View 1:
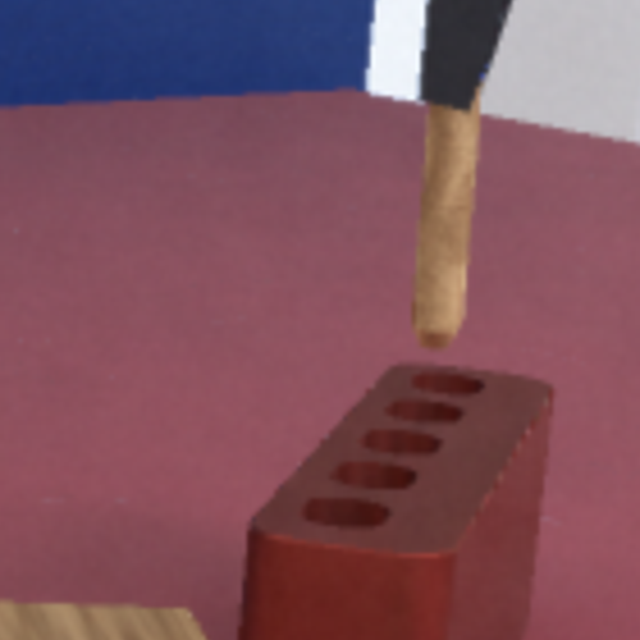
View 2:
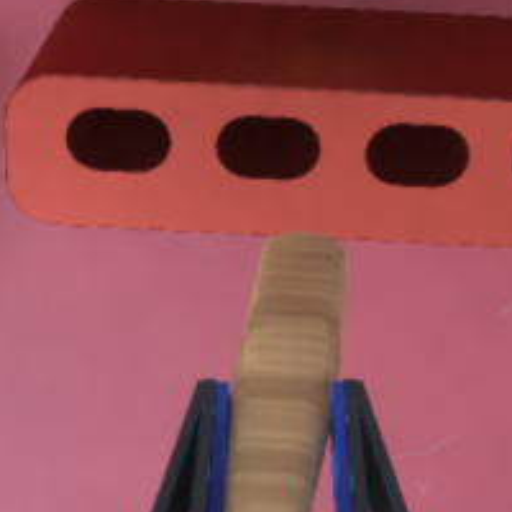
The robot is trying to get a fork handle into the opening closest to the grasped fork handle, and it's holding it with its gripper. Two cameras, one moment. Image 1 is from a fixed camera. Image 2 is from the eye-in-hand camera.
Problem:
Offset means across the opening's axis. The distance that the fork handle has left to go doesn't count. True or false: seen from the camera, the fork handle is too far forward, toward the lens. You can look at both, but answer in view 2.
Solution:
False
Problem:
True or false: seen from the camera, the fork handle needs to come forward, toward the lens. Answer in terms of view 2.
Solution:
True
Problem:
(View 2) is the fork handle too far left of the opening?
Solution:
no
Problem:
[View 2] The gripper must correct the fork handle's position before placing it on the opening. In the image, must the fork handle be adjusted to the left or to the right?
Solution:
To the left
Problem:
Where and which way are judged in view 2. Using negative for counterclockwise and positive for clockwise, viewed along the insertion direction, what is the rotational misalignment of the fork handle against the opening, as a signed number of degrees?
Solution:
-3°
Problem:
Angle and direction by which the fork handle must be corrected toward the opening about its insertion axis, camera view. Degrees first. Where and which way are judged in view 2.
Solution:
3° clockwise
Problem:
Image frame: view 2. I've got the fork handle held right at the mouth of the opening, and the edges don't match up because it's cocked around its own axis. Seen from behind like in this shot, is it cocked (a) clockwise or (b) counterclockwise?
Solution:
b
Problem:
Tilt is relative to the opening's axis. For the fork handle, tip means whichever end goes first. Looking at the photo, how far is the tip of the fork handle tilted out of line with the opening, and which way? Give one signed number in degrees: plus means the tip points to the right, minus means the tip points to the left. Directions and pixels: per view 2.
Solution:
6°
